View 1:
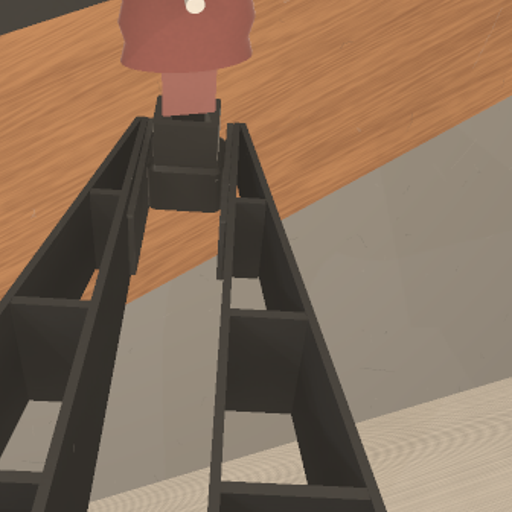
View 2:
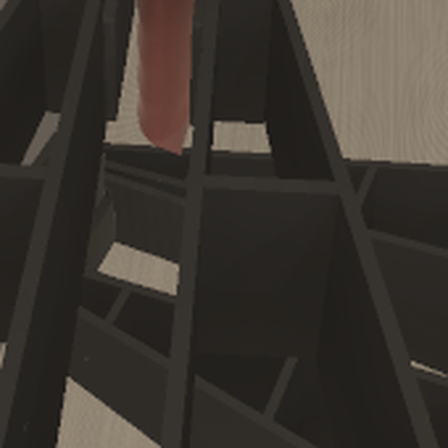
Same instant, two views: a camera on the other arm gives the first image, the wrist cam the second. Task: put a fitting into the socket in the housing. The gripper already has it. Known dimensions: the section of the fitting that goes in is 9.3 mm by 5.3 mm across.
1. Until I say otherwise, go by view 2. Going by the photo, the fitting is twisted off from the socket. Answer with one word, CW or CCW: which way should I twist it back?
CW
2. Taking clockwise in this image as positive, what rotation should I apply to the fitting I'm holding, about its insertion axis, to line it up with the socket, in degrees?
+13°
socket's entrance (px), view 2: (59, 170)
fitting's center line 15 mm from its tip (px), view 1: (187, 35)
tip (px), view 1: (187, 105)
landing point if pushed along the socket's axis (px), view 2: (169, 203)
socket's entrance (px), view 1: (187, 110)
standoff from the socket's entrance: 18 mm
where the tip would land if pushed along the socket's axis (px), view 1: (186, 177)
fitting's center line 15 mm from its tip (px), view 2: (171, 64)
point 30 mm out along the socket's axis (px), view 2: (50, 45)
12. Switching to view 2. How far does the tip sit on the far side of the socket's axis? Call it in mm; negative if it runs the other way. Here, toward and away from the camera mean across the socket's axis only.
-8
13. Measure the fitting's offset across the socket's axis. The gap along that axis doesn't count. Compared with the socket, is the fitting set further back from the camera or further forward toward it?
Further forward
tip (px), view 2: (170, 130)
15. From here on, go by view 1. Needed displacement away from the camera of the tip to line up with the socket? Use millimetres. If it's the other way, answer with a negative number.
20
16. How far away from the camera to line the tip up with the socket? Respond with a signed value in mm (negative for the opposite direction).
20
